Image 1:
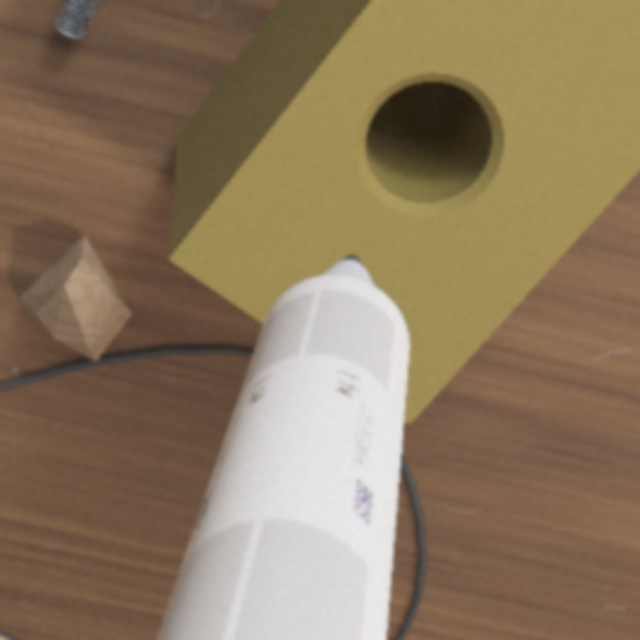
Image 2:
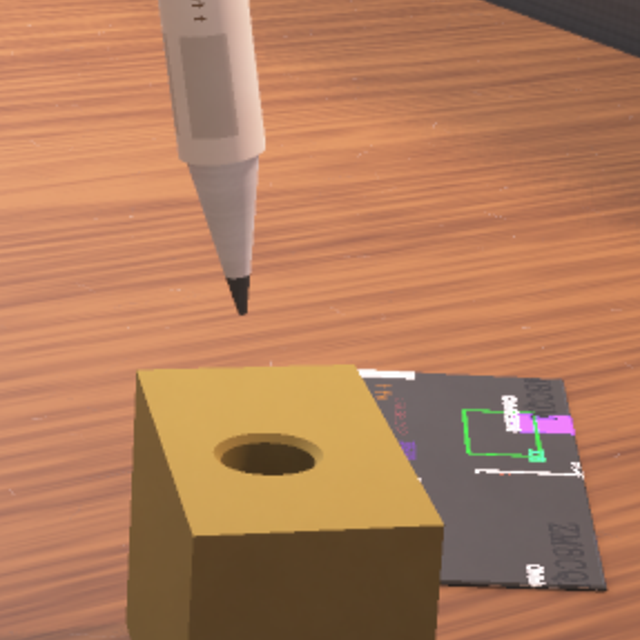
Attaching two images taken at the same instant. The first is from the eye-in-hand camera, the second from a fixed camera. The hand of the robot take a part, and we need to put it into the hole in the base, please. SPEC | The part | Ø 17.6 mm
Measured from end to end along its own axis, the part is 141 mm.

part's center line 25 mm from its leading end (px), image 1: (340, 317)
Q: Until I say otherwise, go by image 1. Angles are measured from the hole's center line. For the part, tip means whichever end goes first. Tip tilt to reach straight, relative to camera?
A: 8° toward the camera.
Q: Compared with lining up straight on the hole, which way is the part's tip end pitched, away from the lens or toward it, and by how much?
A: Away from the lens, 8°
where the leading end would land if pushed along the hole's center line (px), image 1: (335, 171)
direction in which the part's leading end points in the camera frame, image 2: [0.07, 0.95, 0.31]
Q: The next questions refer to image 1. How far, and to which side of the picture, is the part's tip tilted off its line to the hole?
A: 6° to the right
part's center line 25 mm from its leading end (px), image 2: (228, 200)
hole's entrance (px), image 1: (429, 146)
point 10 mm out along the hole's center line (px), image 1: (437, 167)
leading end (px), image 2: (242, 313)
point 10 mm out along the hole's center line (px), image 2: (271, 410)
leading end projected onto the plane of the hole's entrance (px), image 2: (234, 477)
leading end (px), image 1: (352, 259)
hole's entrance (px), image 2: (268, 453)
